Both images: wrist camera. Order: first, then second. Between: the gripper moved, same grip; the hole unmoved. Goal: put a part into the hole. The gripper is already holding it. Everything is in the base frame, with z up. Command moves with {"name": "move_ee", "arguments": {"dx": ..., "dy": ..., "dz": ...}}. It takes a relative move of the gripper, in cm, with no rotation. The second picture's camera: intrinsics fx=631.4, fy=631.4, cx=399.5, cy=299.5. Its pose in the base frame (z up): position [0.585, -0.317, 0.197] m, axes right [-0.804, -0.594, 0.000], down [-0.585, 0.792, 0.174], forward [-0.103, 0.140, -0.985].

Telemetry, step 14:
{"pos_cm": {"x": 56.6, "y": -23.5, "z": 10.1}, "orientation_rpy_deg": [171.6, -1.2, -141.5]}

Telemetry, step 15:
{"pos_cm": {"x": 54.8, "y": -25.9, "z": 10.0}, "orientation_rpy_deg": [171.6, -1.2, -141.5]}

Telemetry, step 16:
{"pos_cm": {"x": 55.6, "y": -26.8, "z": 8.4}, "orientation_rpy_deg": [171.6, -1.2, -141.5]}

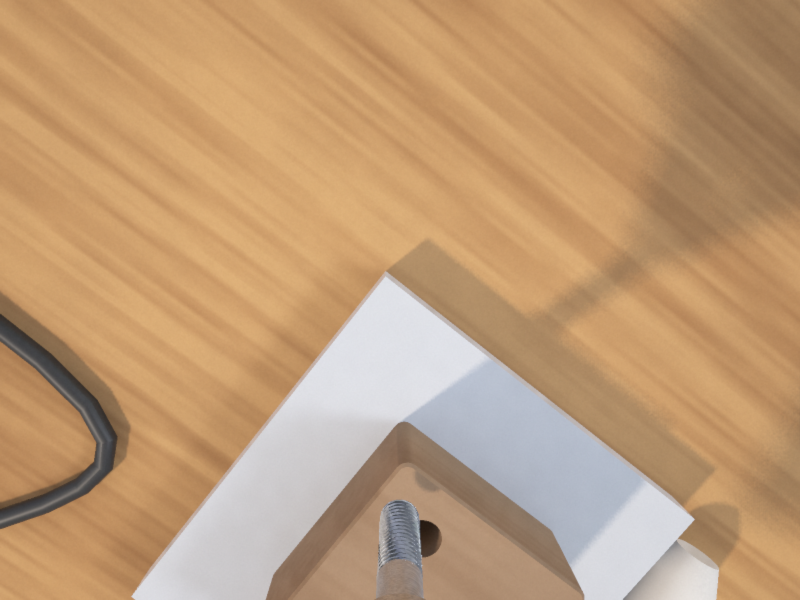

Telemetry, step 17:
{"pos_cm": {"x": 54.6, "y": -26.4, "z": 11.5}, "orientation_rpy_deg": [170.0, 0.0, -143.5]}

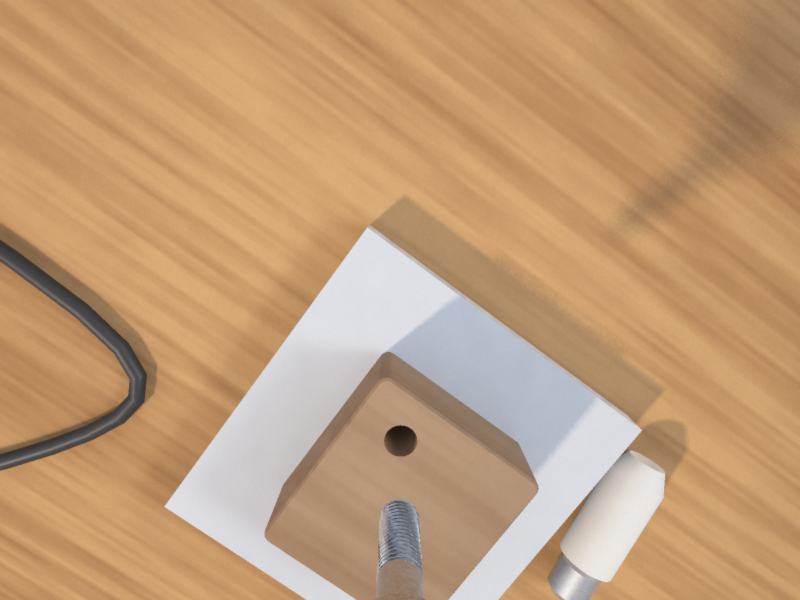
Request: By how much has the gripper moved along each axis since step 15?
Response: {"x": -0.2, "y": -0.5, "z": 1.5}
